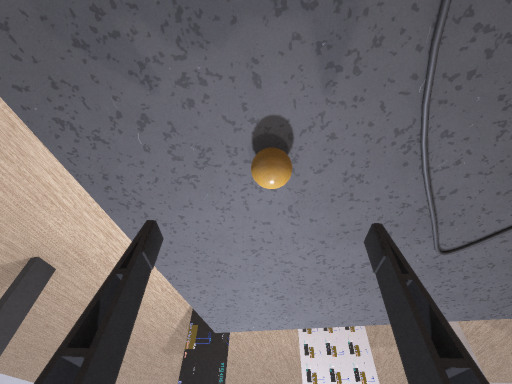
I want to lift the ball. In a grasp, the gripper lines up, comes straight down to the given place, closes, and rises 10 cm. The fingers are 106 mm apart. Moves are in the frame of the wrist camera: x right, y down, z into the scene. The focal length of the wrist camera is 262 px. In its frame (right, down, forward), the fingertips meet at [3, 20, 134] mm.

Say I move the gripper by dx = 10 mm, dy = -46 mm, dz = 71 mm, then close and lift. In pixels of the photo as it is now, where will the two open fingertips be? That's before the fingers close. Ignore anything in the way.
[205, 157] and [341, 158]

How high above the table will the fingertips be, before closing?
18 mm

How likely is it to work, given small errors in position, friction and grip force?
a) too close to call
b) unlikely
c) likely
c

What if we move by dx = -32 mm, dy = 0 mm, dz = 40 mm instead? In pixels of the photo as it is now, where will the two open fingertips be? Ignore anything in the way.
[133, 221] and [293, 223]

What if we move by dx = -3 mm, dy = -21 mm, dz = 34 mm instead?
[174, 190] and [339, 191]

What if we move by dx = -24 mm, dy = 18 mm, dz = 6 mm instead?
[120, 260] and [317, 264]

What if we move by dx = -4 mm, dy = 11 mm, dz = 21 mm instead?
[167, 242] and [345, 245]

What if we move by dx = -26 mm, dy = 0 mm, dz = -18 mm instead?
[87, 235] and [326, 239]

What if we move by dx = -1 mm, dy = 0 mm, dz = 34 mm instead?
[177, 222] and [342, 224]

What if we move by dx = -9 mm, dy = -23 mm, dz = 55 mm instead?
[176, 186] and [322, 188]
